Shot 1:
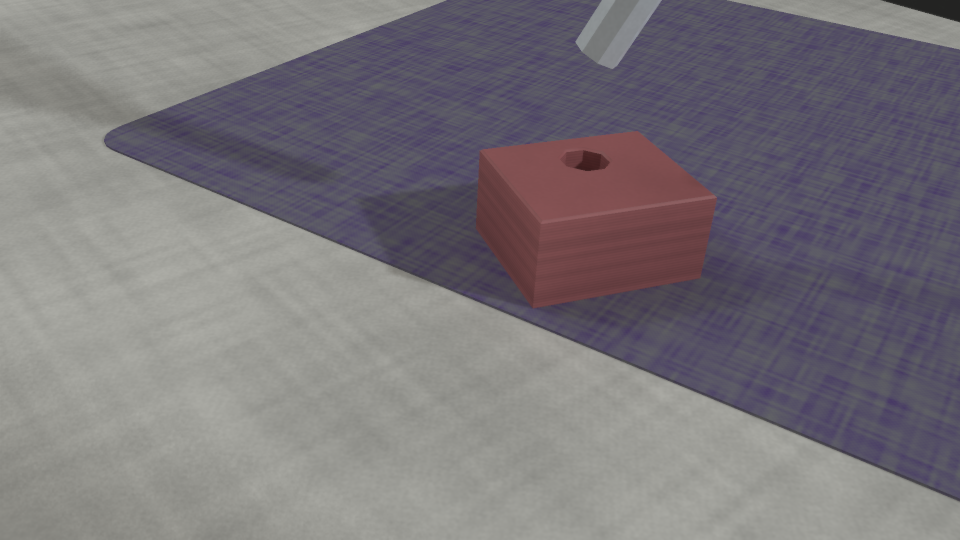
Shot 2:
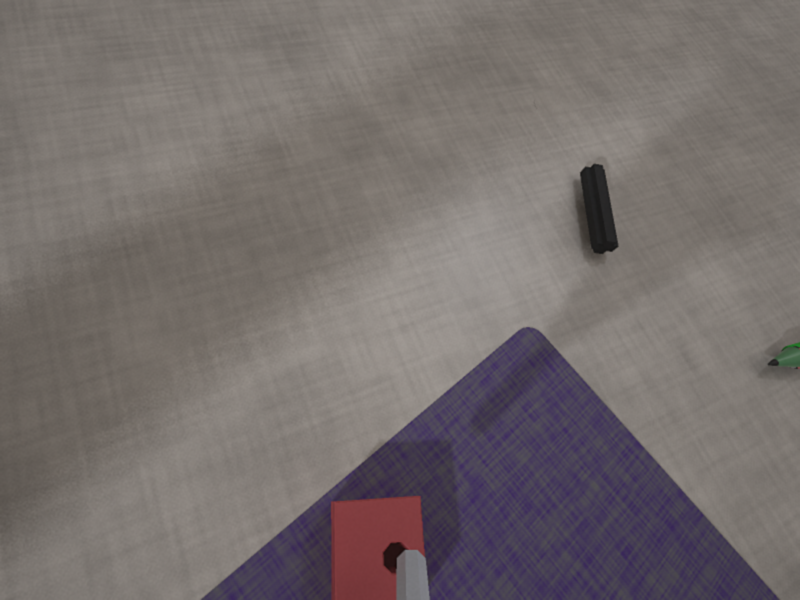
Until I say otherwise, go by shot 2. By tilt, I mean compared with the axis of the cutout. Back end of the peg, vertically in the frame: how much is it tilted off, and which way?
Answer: 24°, down
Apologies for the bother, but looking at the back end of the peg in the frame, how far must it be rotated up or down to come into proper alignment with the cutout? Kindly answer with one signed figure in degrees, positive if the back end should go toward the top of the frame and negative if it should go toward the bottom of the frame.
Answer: +24°
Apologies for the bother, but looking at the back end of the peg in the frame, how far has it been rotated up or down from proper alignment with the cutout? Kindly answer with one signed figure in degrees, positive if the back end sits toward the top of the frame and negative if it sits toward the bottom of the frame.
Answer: -24°
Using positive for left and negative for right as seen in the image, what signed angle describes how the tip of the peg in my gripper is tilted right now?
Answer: -11°
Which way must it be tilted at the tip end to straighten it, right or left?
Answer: left
